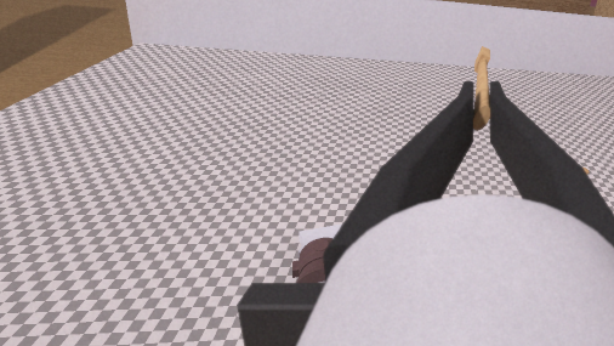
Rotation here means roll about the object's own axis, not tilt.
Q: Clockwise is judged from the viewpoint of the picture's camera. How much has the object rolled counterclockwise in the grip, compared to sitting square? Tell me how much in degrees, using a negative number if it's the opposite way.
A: -23
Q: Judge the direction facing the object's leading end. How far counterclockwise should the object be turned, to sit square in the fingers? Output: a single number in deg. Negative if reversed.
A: -23
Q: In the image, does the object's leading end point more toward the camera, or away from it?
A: Away
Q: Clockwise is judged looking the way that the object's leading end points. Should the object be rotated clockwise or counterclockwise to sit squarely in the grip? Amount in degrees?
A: 23° counterclockwise
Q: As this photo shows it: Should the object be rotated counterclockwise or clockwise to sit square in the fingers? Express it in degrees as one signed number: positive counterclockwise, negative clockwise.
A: 23
